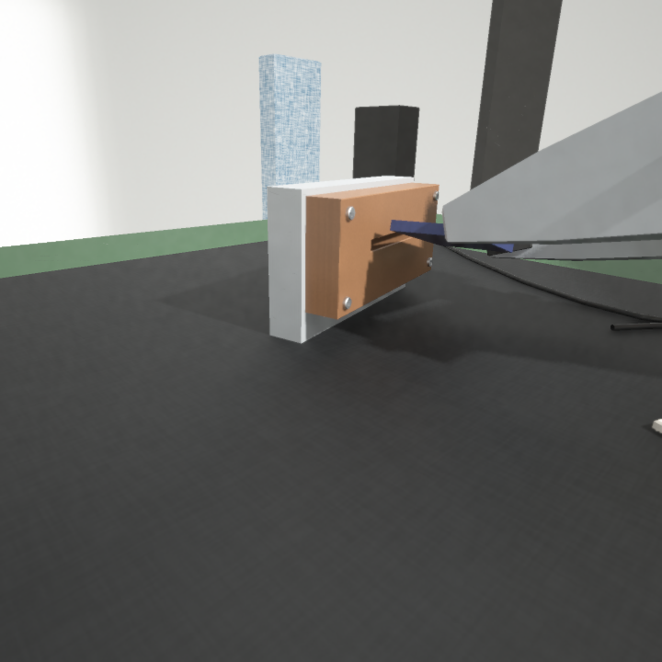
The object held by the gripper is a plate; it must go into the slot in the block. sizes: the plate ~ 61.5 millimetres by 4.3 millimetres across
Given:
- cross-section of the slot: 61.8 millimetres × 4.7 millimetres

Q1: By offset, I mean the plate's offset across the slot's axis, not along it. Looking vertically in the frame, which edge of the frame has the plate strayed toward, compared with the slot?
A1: The top edge
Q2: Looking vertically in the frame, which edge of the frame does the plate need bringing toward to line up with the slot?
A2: The bottom edge
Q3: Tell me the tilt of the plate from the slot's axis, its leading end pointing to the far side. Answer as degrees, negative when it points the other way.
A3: 1.0
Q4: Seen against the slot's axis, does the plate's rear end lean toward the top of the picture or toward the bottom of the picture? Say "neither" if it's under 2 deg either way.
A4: neither
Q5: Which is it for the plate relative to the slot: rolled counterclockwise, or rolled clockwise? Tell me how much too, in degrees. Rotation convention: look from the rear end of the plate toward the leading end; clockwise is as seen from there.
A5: 14.2 deg clockwise
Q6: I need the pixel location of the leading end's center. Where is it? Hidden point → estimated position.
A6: (418, 234)
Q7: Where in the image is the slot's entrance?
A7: (401, 235)
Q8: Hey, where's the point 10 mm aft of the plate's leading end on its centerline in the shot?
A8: (439, 236)
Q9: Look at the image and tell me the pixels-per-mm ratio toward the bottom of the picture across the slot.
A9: 2.2
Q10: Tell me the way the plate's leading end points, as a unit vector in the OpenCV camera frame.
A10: [-0.84, -0.18, 0.50]
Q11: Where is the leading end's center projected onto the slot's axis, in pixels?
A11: (417, 237)
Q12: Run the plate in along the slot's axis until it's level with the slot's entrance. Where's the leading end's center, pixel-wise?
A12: (402, 232)
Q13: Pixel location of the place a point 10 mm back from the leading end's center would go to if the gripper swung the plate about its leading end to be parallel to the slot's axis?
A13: (439, 236)
